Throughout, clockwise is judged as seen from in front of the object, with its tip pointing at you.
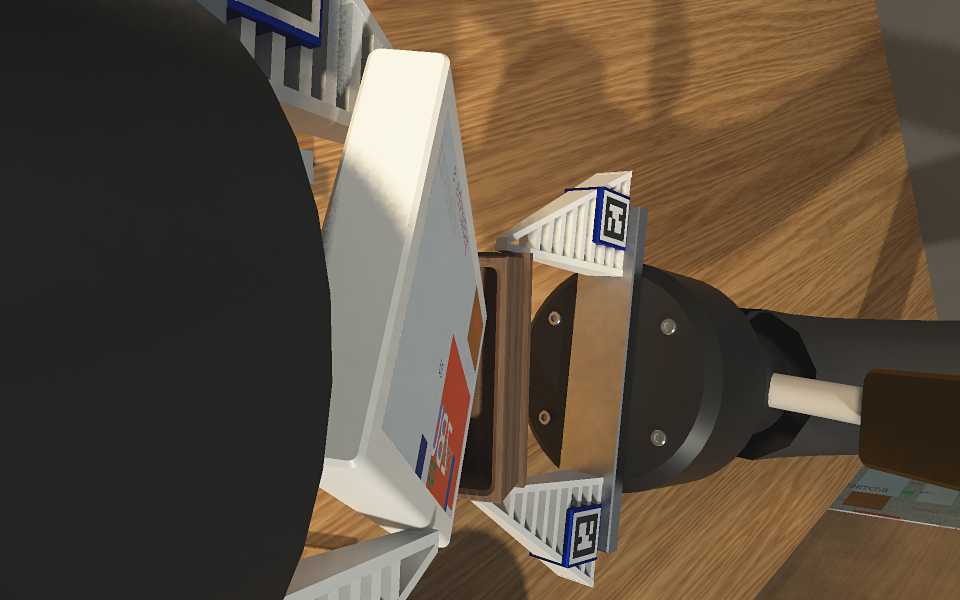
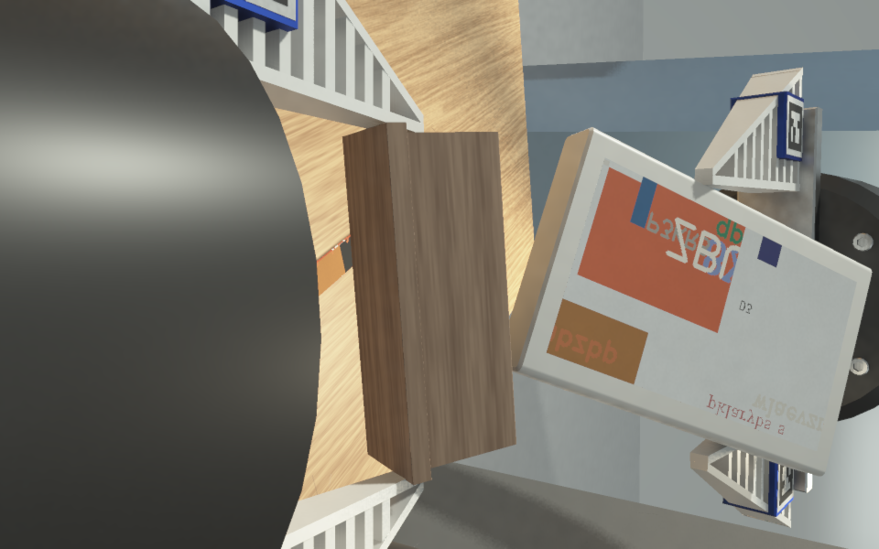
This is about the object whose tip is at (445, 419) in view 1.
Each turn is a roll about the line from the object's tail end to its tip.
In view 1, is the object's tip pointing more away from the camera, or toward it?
away

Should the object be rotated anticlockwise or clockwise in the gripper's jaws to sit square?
clockwise
